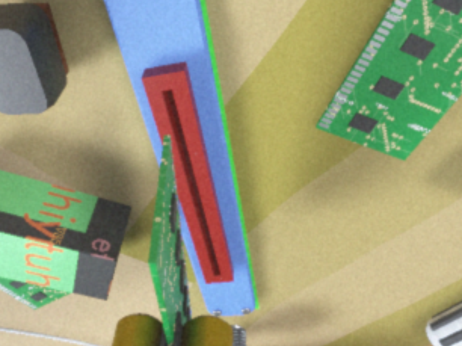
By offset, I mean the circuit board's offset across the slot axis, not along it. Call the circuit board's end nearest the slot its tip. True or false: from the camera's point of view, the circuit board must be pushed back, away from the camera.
True
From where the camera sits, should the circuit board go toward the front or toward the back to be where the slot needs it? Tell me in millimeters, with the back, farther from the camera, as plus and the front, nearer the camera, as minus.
+5.7 mm
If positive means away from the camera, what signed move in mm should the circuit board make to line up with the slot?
+5.7 mm
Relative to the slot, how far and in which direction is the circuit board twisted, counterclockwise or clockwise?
It's twisted 10° clockwise.
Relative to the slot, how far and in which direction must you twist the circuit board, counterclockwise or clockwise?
Twist it 10° counterclockwise.
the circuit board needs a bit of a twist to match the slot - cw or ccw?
ccw
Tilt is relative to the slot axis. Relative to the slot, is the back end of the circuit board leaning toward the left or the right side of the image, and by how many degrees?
Toward the right side, 3 degrees
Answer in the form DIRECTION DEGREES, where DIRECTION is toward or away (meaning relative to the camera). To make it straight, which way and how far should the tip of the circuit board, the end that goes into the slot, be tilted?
away 5
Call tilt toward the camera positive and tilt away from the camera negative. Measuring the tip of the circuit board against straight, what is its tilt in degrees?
+5°
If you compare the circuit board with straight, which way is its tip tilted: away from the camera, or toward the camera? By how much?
Toward the camera, 5 degrees
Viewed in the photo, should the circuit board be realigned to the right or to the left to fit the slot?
Right
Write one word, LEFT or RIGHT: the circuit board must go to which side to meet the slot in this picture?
RIGHT
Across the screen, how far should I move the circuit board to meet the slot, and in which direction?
3.8 mm to the right
